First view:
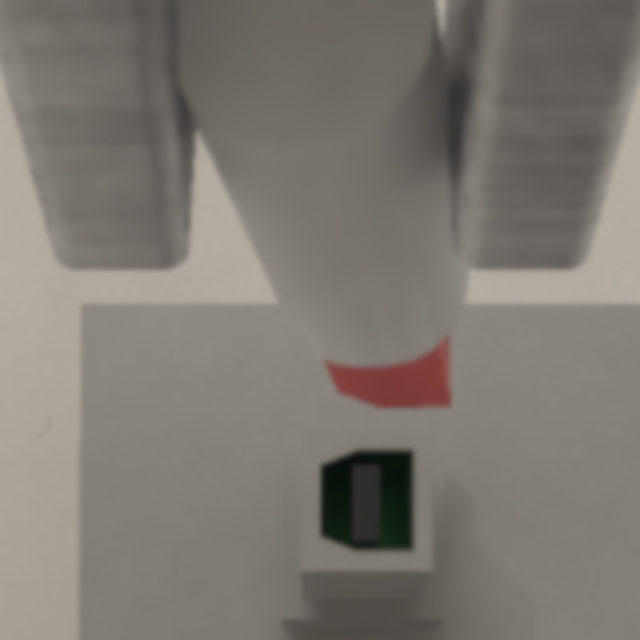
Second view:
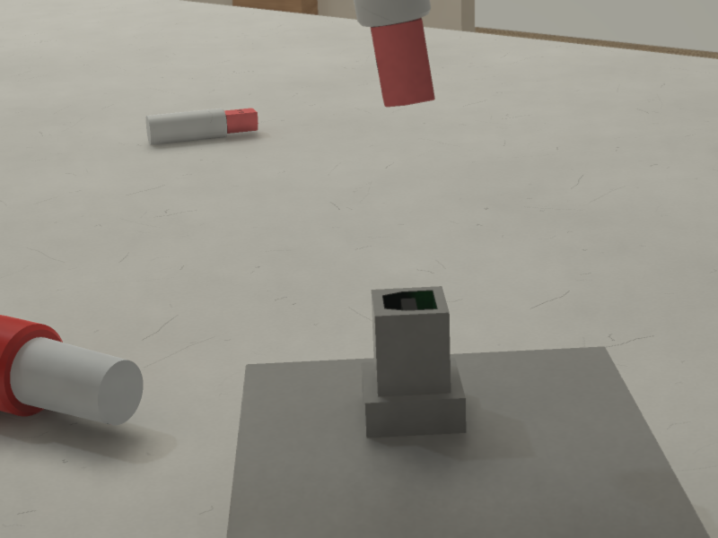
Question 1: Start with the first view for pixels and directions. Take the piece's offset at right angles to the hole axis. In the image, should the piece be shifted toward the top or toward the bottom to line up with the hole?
Toward the bottom

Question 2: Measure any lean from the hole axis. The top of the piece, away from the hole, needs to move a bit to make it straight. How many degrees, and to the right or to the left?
8° to the right

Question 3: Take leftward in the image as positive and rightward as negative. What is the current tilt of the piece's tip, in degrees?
-8°

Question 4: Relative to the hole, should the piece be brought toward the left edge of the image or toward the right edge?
It should be brought toward the left edge.

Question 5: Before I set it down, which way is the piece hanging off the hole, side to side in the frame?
Right

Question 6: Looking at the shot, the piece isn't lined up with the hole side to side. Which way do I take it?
Left
